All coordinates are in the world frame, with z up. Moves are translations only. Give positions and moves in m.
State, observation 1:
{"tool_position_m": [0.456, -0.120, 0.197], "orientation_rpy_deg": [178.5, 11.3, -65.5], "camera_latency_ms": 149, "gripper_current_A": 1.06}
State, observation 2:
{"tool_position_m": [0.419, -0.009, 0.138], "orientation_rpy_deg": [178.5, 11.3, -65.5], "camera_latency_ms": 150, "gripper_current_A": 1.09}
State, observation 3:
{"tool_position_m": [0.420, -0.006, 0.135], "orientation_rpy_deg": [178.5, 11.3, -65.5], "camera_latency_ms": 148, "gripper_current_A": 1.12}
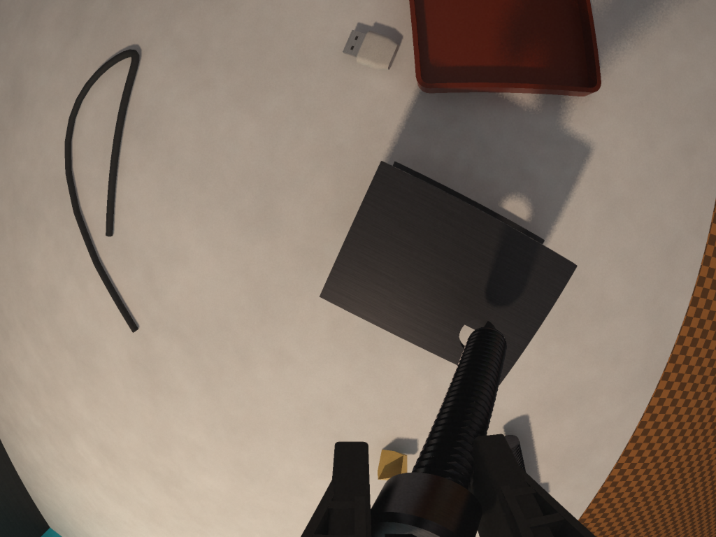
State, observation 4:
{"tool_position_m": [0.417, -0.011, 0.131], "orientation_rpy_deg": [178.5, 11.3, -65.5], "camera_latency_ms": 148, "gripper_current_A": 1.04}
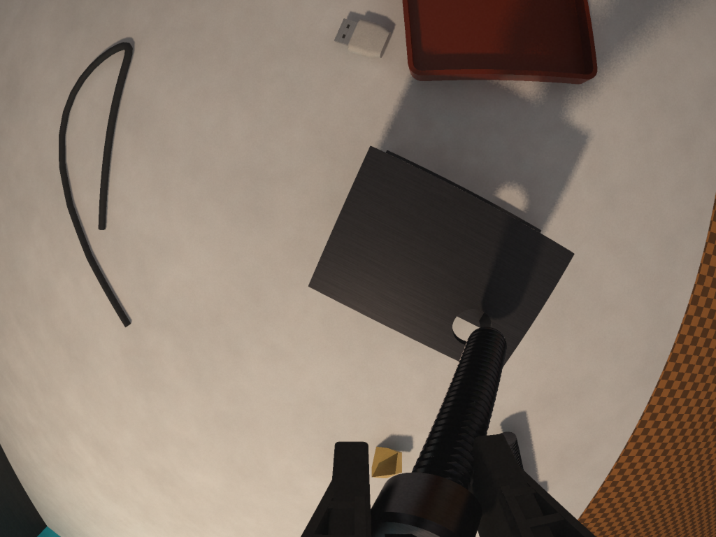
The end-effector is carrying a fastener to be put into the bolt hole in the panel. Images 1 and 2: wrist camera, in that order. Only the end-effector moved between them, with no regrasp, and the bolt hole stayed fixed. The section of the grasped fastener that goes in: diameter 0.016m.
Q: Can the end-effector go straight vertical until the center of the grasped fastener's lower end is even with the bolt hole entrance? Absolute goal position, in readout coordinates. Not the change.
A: [0.417, -0.011, 0.117]
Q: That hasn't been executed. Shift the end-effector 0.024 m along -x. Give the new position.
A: [0.393, -0.011, 0.131]
